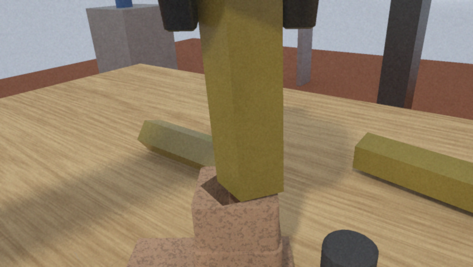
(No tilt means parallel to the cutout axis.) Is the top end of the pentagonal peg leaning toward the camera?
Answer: Yes
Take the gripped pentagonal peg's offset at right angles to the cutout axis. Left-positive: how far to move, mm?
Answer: 8.9 mm
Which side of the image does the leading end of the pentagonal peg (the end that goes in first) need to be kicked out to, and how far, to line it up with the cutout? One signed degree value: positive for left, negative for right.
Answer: 2°
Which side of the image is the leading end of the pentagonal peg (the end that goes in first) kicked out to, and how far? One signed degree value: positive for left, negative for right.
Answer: -2°
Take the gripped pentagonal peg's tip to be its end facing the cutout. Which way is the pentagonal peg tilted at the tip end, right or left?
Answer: Right
